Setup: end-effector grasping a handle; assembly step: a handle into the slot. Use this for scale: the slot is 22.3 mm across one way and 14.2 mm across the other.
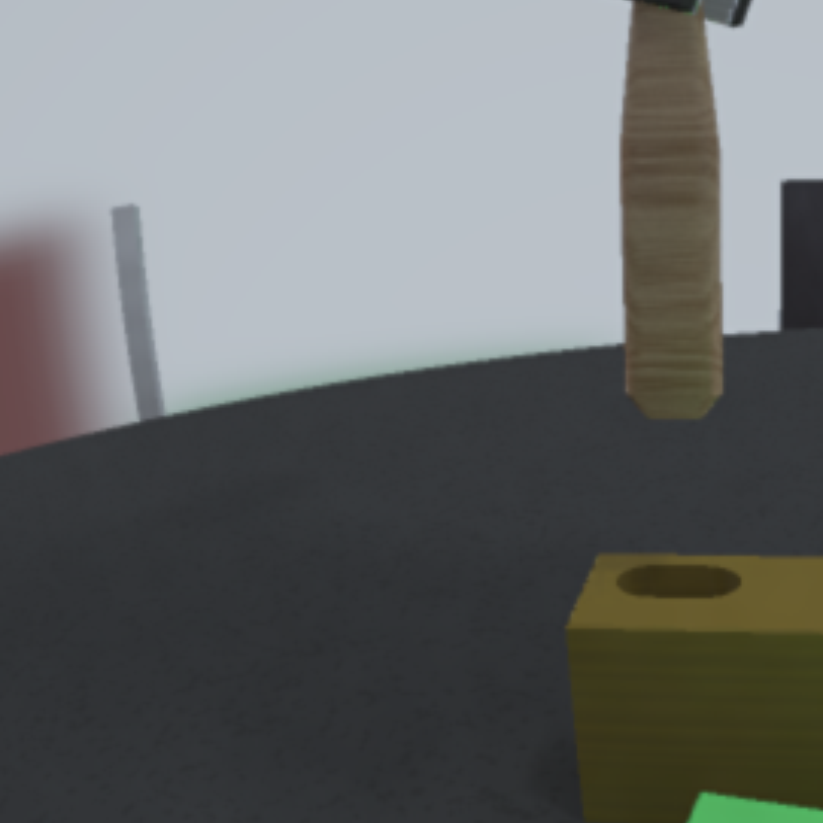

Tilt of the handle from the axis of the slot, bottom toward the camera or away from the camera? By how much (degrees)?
0°

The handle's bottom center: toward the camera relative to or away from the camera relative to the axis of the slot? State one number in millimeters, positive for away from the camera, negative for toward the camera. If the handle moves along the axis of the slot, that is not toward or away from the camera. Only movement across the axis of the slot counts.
-1

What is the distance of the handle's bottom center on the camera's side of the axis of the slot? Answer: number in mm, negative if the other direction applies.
1
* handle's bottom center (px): (674, 416)
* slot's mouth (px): (678, 580)
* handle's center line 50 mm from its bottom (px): (668, 109)
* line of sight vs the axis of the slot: 66°
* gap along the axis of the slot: 30 mm
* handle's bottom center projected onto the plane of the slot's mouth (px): (678, 582)
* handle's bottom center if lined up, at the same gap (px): (675, 415)
